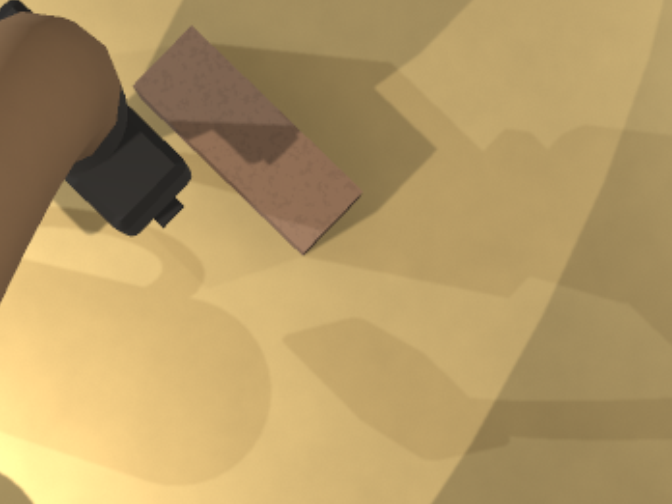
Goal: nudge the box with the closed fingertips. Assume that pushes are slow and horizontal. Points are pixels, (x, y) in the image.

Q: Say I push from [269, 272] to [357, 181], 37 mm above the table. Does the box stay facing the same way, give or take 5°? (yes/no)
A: no
